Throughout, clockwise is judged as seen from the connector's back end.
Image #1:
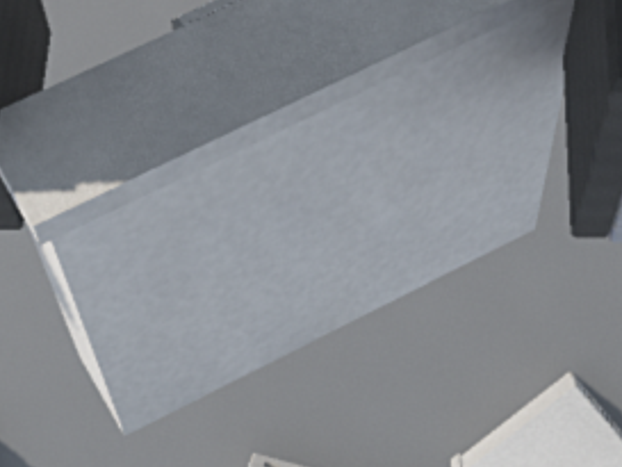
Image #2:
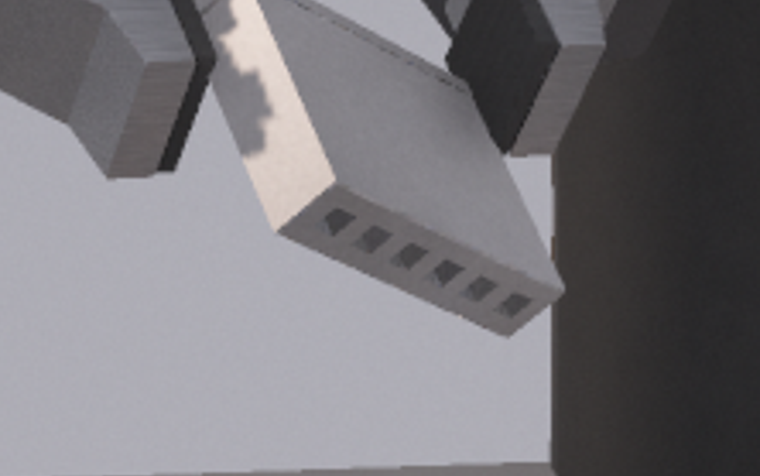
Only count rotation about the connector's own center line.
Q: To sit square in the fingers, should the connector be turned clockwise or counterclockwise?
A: clockwise
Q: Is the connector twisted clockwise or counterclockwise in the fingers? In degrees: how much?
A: counterclockwise, 31°
